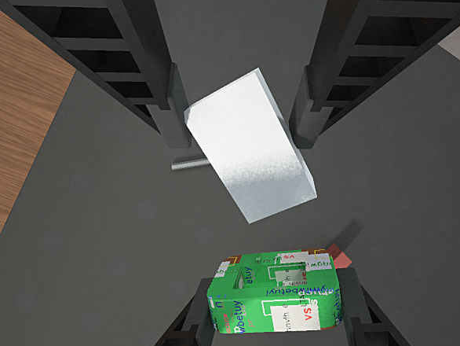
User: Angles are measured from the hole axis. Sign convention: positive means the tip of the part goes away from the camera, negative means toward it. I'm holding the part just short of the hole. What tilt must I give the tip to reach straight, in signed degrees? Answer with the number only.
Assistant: -12

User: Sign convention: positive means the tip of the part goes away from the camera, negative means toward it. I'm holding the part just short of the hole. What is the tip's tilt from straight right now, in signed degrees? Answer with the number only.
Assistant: 12

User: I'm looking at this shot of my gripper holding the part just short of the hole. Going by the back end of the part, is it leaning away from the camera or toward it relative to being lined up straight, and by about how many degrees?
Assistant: Toward the camera, 12°

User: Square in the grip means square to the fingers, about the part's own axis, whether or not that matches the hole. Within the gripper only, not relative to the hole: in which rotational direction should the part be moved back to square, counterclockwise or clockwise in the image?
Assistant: Counterclockwise

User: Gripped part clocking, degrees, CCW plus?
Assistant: -9°

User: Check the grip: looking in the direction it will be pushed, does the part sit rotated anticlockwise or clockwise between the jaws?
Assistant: It sits rotated clockwise between the jaws.

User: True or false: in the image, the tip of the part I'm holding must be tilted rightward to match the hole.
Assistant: False

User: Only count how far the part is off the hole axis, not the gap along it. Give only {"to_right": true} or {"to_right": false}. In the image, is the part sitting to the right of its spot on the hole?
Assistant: {"to_right": true}

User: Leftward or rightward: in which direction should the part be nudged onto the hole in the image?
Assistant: Leftward

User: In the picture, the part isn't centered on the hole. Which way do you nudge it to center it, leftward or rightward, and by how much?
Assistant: Leftward, 11 mm
